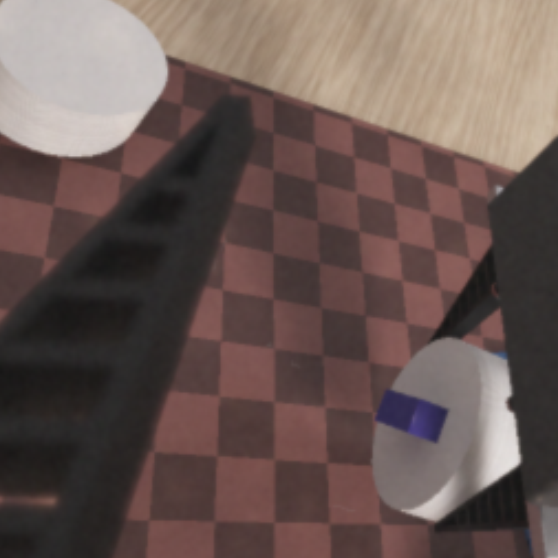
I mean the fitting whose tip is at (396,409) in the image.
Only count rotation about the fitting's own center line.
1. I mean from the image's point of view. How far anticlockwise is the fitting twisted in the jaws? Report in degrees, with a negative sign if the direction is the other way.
-32
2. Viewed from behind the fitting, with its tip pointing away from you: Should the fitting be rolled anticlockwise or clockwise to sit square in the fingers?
clockwise
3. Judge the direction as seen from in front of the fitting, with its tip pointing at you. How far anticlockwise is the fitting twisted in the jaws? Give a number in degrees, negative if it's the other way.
-32
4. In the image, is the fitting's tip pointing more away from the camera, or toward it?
toward
